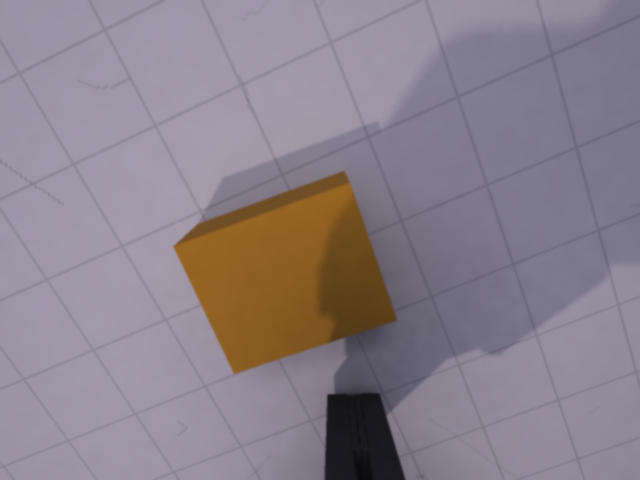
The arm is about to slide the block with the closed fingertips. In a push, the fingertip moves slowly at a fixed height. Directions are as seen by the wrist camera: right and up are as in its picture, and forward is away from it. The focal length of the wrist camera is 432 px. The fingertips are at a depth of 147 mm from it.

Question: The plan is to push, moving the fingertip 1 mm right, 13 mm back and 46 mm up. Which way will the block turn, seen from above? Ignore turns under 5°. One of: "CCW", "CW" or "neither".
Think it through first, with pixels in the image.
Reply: The push goes from (353, 417) to (359, 285).
In the image, it goes mostly up.
The center of mass is at (291, 268). Projected to the push's height, it's at (292, 262).
The push's line passes right of the center of mass.
Pushing up, right of the center of mass, turns it counterclockwise.
Answer: CCW
